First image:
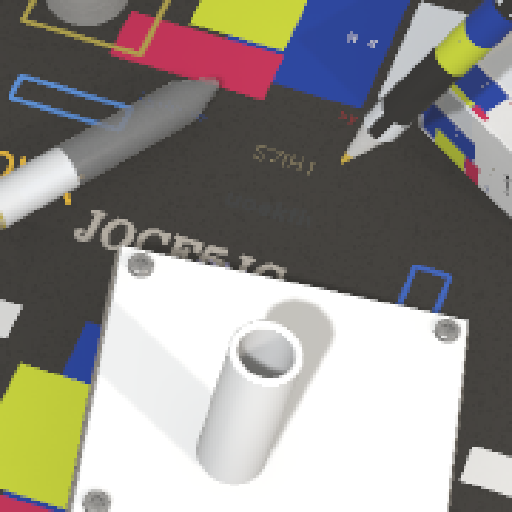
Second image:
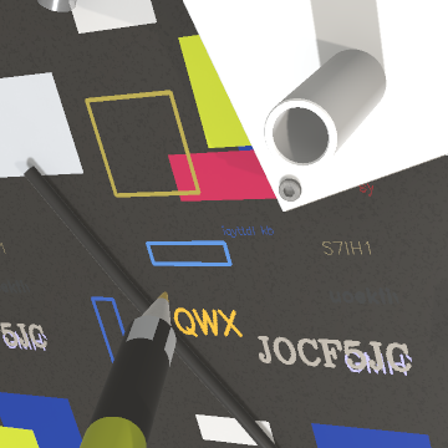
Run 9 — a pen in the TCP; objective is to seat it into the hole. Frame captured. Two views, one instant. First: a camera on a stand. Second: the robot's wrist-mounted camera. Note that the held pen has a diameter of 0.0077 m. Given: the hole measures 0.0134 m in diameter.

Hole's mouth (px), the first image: [266, 351]
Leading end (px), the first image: [342, 161]
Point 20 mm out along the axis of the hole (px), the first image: [282, 306]
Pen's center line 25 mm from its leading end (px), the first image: [400, 107]
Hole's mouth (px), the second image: [299, 136]
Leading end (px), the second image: [165, 294]
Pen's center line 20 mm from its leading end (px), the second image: [146, 348]
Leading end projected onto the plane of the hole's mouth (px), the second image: [309, 142]
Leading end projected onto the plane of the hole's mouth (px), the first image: [272, 361]

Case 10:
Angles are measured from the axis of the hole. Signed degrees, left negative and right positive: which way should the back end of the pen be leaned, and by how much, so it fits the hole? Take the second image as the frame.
-17°

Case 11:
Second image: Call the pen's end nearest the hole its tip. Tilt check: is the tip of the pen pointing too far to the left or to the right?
left

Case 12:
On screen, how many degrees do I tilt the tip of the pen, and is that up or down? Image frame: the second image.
3°, up

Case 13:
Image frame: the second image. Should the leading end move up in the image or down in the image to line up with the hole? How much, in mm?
1.3 mm up

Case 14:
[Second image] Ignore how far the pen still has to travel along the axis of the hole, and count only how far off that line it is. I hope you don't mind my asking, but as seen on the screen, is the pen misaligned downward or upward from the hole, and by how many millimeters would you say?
Downward, 1.3 mm

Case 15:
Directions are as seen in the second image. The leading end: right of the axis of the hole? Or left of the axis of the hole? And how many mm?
2.4 mm right

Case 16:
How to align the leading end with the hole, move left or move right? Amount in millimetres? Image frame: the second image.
2.4 mm left
